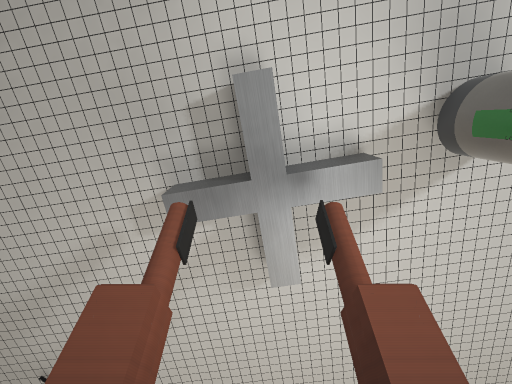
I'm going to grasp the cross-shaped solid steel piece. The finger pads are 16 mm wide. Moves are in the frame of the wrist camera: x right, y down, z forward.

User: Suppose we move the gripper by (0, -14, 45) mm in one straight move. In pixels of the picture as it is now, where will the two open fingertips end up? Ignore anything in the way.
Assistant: (211, 186) and (301, 185)

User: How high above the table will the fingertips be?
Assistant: 2 mm

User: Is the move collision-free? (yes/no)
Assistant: no
